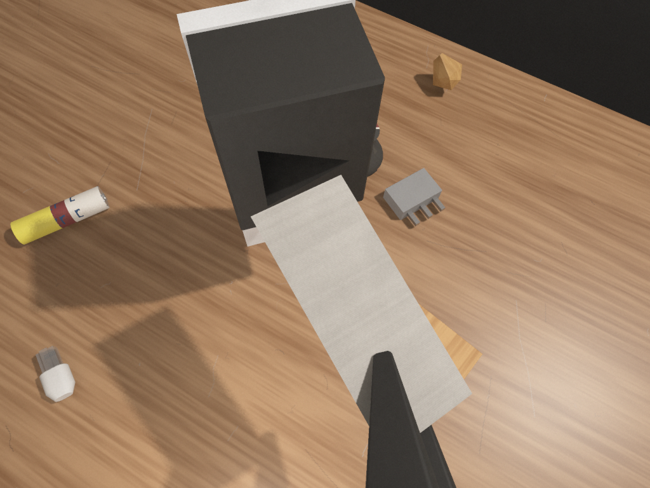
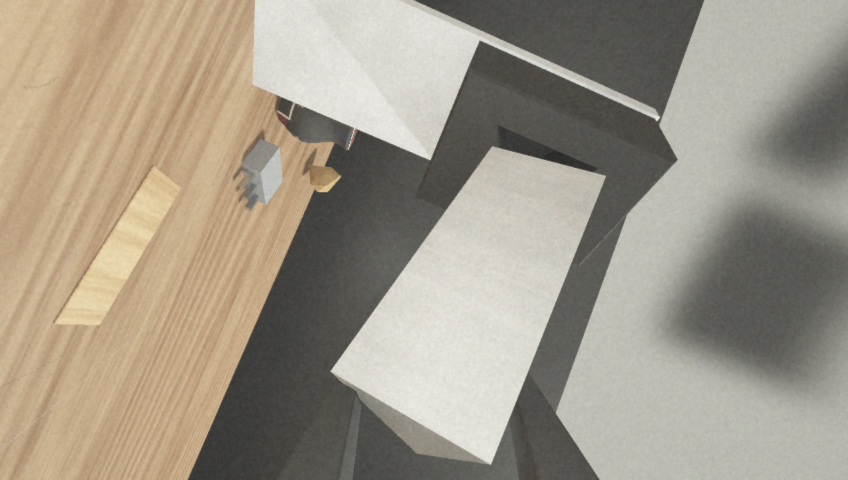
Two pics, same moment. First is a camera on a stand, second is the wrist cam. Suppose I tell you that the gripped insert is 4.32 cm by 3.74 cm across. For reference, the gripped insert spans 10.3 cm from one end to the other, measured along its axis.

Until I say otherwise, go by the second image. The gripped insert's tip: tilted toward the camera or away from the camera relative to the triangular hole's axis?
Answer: Toward
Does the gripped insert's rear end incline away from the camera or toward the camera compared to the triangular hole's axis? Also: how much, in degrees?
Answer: Away, 6°
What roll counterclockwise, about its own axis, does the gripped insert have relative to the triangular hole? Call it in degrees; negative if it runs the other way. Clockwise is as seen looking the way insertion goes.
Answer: 20
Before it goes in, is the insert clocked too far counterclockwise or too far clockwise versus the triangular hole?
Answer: counterclockwise
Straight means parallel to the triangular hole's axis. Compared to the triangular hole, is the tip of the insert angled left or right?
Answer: Right.
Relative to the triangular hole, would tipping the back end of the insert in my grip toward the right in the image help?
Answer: Yes
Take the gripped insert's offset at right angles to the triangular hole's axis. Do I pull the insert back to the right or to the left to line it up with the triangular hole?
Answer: left
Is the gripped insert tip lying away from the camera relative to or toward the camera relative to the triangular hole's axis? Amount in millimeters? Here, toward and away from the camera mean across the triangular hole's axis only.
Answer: Toward, 3.2 mm
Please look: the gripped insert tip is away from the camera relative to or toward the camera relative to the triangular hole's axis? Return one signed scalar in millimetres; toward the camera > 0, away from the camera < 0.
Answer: 3.2
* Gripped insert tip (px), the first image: [291, 205]
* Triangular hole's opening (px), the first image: [292, 174]
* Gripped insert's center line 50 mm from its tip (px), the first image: [350, 307]
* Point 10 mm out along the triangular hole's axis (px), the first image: [298, 193]
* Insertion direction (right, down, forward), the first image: [-0.28, -0.88, 0.39]
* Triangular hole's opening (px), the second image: [531, 172]
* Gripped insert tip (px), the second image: [540, 185]
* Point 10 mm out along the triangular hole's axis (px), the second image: [531, 184]
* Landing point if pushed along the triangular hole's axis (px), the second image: [540, 165]
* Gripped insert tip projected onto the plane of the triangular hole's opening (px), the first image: [282, 174]
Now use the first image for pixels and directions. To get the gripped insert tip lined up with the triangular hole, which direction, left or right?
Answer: Right
